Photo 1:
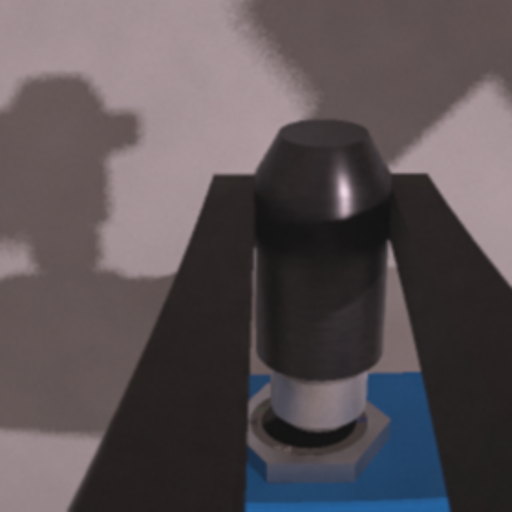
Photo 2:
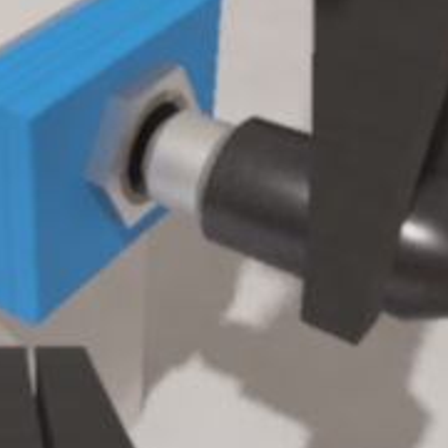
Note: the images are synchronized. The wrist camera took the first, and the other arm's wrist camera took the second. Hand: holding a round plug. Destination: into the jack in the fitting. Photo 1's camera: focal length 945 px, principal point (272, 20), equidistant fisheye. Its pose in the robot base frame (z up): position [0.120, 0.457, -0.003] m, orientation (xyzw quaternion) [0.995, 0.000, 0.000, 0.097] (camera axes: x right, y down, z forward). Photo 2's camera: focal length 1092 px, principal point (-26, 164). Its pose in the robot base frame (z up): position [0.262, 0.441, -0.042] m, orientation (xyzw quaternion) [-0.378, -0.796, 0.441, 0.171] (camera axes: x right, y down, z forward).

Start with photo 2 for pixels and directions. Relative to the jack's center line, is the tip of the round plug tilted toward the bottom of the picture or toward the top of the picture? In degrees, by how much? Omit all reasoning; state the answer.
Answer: 0 degrees
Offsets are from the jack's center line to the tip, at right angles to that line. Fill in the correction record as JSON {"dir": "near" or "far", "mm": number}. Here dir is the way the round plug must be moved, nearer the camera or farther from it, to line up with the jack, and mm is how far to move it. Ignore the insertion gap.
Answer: {"dir": "far", "mm": 1.8}
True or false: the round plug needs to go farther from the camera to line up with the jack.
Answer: True
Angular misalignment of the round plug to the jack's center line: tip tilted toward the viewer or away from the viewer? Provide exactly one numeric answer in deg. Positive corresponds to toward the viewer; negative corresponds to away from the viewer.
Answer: 0
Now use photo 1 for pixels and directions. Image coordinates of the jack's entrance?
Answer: (308, 421)
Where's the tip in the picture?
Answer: (318, 412)
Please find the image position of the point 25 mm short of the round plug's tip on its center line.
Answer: (320, 291)
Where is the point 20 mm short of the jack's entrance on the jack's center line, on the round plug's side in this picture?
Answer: (310, 327)
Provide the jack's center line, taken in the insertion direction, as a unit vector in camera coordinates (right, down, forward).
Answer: [0.00, 0.98, 0.19]
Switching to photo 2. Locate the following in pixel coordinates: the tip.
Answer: (162, 152)
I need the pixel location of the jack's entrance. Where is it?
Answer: (155, 148)
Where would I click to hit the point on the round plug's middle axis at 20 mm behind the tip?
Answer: (269, 192)
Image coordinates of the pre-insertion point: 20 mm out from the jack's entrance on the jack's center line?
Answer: (259, 187)
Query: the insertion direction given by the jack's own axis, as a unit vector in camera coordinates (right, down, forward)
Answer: [-0.75, -0.33, 0.57]
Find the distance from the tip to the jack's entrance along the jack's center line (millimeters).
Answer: 2.5
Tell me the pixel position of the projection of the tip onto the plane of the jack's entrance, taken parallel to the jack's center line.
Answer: (150, 147)
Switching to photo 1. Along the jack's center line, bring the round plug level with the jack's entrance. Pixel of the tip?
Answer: (317, 423)
